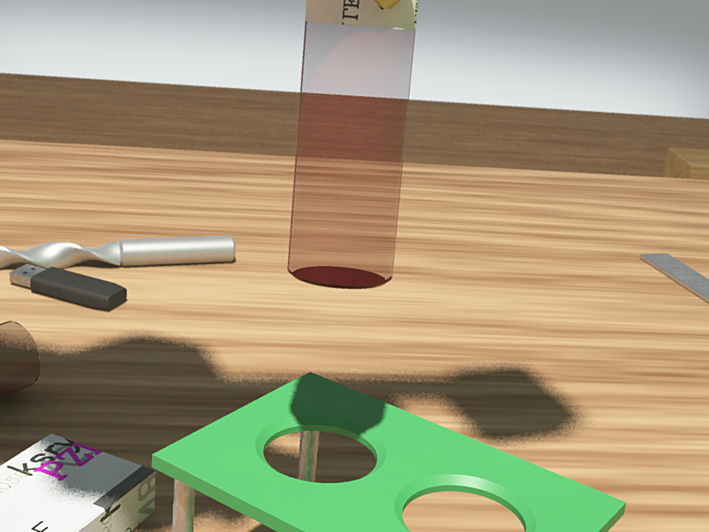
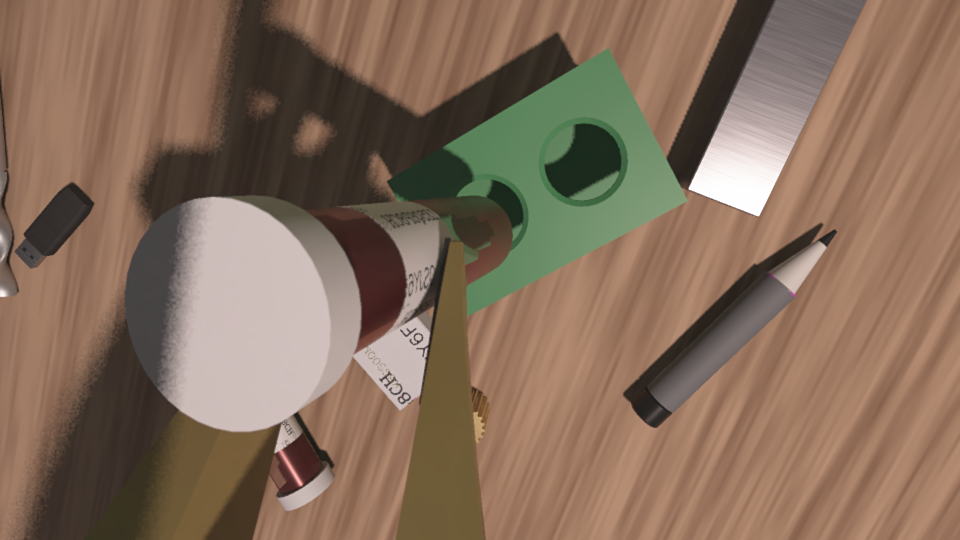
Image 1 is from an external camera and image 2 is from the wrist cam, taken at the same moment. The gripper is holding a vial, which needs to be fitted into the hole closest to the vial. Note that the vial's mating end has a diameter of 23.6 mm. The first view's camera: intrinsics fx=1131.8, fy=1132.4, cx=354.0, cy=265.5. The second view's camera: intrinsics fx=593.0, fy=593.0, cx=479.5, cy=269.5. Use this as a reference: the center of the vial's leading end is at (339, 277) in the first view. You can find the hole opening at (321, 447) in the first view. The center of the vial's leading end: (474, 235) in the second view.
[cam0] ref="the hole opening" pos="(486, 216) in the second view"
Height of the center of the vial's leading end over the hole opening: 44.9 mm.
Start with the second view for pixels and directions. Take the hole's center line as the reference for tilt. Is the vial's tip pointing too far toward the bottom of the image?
Yes

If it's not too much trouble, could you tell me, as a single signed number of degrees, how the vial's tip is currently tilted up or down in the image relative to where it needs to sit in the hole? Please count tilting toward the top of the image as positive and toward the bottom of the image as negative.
-3°

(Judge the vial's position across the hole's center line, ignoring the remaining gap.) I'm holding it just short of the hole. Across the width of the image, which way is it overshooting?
To the right.

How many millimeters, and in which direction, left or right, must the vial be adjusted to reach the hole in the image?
1.8 mm, left

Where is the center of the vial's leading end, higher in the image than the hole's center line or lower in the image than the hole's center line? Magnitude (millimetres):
lower, 0.2 mm

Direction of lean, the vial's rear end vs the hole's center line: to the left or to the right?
left

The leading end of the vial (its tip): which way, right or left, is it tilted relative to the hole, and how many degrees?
Right, 8°
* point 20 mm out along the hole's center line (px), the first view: (327, 372)
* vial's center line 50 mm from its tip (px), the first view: (358, 51)
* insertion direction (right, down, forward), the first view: [-0.09, 0.93, 0.36]
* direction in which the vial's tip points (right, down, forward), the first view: [-0.08, 0.97, 0.22]
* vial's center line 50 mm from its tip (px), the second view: (413, 255)
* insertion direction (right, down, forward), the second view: [0.13, -0.20, 0.97]
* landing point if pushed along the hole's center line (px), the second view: (491, 217)
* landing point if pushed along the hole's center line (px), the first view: (323, 451)
